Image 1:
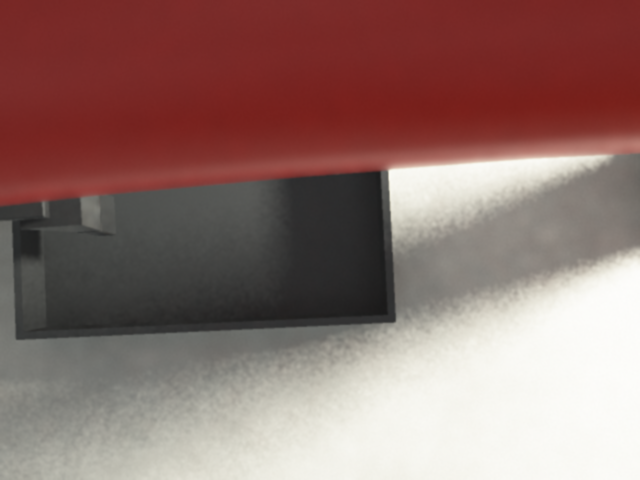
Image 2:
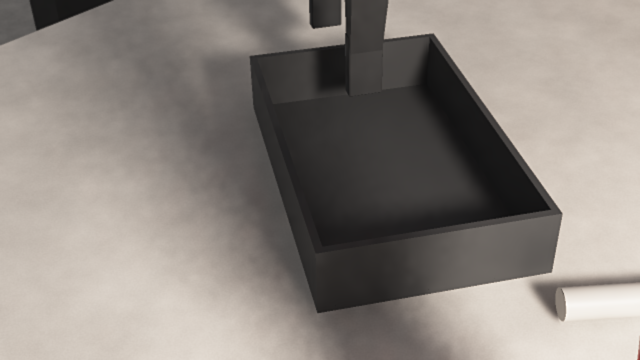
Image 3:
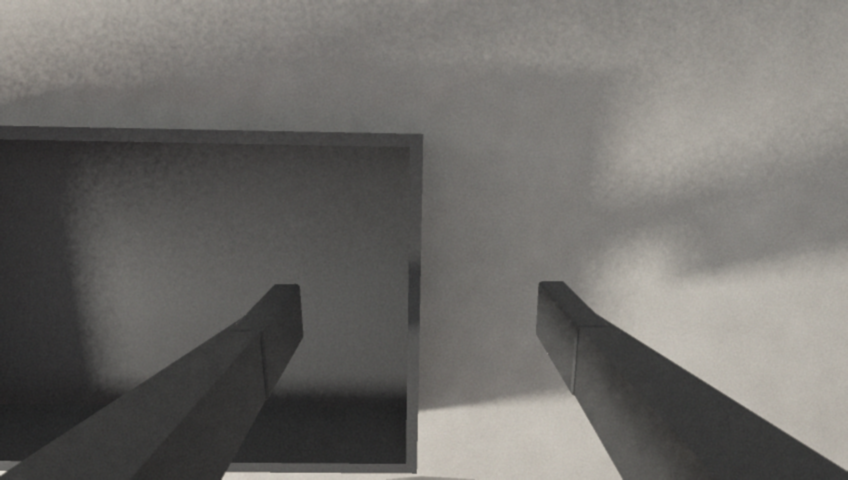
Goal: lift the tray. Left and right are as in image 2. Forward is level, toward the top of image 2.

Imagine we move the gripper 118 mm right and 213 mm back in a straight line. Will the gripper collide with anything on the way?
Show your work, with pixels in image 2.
Path of the gripper's tip: (343, 55) to (620, 282)
Height above the table: 30 mm to 30 mm
After 43 mm, a finger hits the tray at (346, 44).
Answer: Yes.
